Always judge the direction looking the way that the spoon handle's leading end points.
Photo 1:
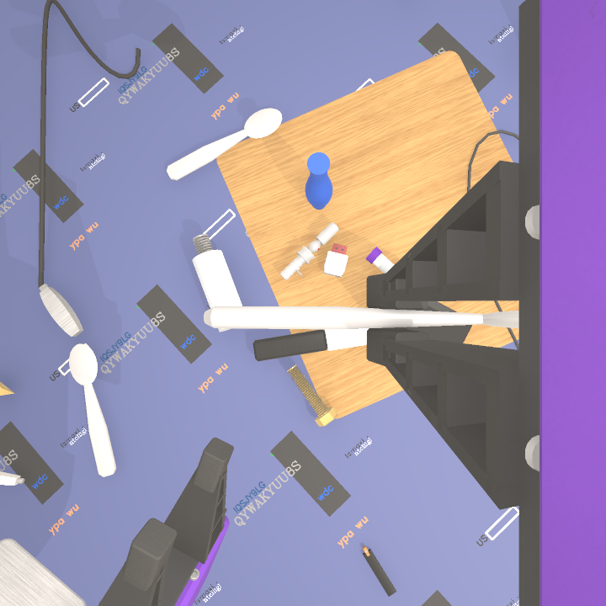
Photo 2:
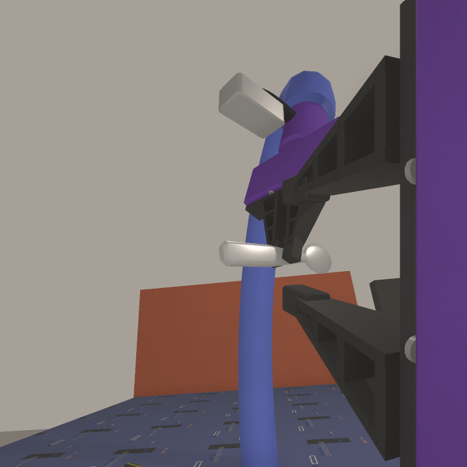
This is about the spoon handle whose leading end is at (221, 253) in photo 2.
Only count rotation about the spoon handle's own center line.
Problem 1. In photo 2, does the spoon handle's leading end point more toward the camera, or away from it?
Toward
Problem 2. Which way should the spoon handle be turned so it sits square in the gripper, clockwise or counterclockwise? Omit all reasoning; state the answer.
Counterclockwise
